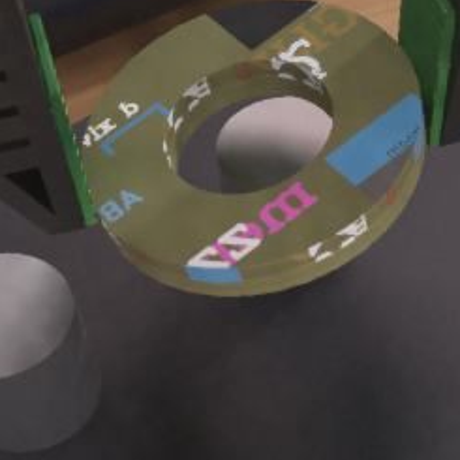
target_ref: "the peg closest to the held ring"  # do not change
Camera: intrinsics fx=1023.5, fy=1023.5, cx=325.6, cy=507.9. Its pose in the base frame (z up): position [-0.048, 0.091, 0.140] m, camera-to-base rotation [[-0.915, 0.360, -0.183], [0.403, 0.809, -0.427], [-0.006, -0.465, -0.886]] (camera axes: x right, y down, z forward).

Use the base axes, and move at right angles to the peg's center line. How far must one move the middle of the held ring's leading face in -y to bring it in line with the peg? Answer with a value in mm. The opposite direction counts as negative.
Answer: 8

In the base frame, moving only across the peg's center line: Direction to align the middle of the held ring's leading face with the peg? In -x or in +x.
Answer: -x

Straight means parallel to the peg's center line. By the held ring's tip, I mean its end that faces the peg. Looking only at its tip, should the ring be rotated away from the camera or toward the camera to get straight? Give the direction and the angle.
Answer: Toward the camera, 3°

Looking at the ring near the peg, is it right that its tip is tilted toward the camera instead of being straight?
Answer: No

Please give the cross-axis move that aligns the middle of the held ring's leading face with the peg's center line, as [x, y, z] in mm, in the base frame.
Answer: [-7.3, -8.0, 0.0]

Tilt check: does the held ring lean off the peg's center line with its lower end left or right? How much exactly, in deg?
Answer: right, 10°

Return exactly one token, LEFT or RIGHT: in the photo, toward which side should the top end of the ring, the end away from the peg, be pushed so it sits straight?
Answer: RIGHT

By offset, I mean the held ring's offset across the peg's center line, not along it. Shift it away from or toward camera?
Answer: Away

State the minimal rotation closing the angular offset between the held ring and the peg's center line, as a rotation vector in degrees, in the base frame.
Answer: [-1, -10, 0]

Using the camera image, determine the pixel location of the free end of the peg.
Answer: [287, 147]

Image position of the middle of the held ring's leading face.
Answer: [258, 158]

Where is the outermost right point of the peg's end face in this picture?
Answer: [359, 143]

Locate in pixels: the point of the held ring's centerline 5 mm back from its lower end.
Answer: [249, 131]

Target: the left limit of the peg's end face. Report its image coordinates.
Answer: [215, 151]

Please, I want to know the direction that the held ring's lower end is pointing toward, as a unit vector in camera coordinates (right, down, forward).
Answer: [0.17, 0.41, 0.90]

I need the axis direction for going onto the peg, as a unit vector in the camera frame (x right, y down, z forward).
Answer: [0.01, 0.46, 0.89]

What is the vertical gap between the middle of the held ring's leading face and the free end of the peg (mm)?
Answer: 8 mm

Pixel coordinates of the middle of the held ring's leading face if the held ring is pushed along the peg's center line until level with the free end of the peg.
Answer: [261, 199]

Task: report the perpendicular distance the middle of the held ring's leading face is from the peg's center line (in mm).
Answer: 11 mm
